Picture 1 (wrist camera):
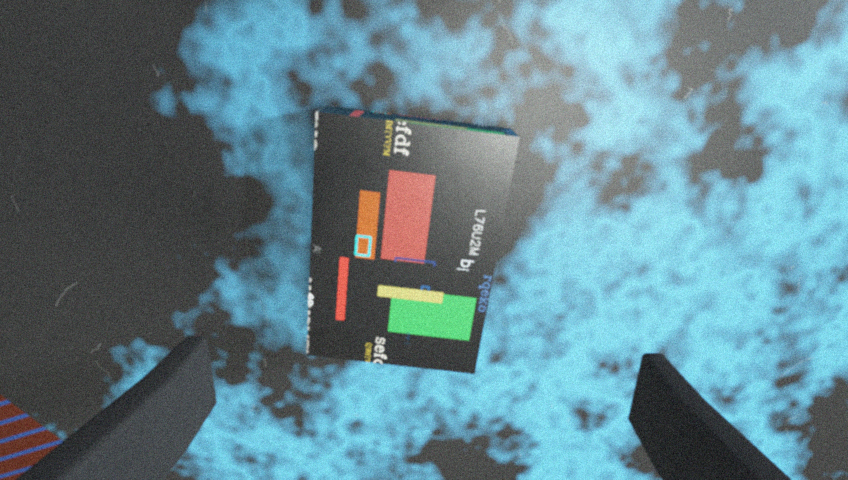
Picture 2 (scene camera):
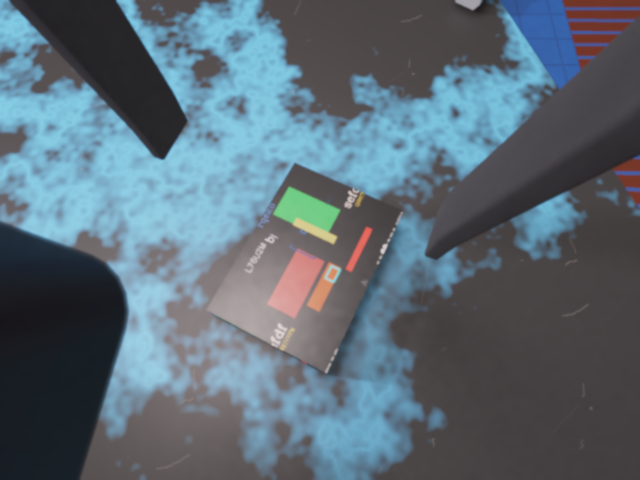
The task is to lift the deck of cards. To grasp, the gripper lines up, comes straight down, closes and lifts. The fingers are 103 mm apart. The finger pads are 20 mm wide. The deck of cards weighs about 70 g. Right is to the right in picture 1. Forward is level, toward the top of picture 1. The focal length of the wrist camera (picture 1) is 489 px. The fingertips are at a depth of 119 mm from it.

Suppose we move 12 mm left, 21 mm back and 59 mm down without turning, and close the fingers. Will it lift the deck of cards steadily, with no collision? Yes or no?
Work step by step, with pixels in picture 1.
Open fingertips: (255, 322) and (532, 333)
Their height above the table: 6 mm
Way in: clear.
The fingers overlap it by 11 mm from their tips.
Width at the pads: 61 mm
Once gripped, the pads press on it head-on.
Weight: about 70 g
Center of mass: (404, 246), 36 mm horizontally from the middle of where it's gripped
The pads can hold that.
Answer: Yes

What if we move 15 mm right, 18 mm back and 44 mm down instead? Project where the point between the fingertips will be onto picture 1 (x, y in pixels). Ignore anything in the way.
(470, 344)

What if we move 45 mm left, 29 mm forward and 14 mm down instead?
(242, 246)
